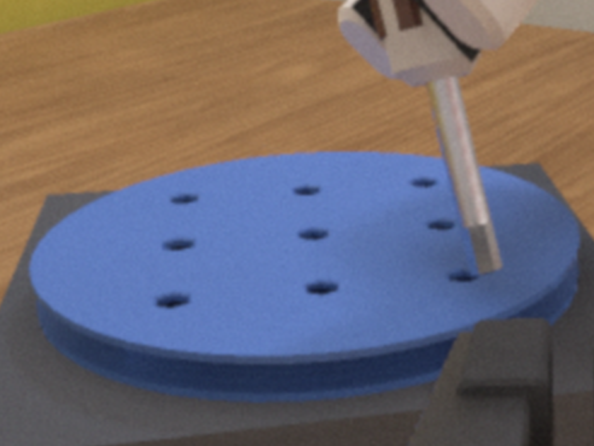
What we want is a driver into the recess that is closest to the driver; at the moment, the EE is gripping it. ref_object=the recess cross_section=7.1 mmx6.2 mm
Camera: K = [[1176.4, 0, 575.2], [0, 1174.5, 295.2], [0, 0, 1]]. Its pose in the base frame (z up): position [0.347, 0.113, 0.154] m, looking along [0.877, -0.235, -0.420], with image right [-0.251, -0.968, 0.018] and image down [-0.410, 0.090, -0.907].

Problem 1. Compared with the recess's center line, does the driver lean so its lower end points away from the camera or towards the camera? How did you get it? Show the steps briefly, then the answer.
If it were straight, the driver would be seen about 66° from end-on
It's seen about 84° from end-on
Its rear end leans 84 - 66 = 18° away from the camera, so its lower end points towards the camera
So: towards
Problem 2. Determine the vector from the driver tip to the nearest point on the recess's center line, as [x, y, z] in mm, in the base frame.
[7.3, 3.6, 0.0]
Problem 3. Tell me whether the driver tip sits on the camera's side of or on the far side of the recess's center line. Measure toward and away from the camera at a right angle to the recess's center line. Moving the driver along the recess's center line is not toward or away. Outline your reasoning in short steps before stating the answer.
Lower end at [487, 272], recess at [463, 274]
Gap along the axis ≈ 3.2 mm
Pushed straight in, it lands at [487, 287]
Its miss has a component of 13.1 px towards the camera
Scale that way ≈ 2.0 px/mm
Offset = 13.1 / 2.0 = 6.6 mm
So: camera's side
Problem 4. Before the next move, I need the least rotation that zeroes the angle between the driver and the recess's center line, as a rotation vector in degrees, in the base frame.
[9, -19, 0]
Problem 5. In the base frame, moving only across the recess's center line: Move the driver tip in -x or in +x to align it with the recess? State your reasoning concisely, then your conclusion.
Move right ≈ -4.8 mm, along [-0.17, -0.99, 0.00]
Move away from the camera ≈ 6.6 mm, along [0.99, -0.17, 0.00]
x: -4.8 × -0.17 + 6.6 × 0.99 = 7.4 mm
So: +x
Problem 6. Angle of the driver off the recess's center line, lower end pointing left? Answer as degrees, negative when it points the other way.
-12
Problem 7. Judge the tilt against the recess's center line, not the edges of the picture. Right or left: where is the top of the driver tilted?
left
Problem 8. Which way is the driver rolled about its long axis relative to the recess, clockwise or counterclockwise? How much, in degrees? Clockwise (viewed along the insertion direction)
Hard to tell from this view: somewhere between 6° counterclockwise and 41° counterclockwise. A closer look or another angle would help.
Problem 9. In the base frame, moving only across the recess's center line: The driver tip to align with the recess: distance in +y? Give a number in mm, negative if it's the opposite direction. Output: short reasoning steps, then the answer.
Move right ≈ -4.8 mm, along [-0.17, -0.99, 0.00]
Move away from the camera ≈ 6.6 mm, along [0.99, -0.17, 0.00]
y: -4.8 × -0.99 + 6.6 × -0.17 = 3.6 mm
So: 3.6
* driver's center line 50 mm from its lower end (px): [427, 24]
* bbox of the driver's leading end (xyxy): [472, 269, 501, 276]
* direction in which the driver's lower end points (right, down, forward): [0.22, 0.96, 0.15]
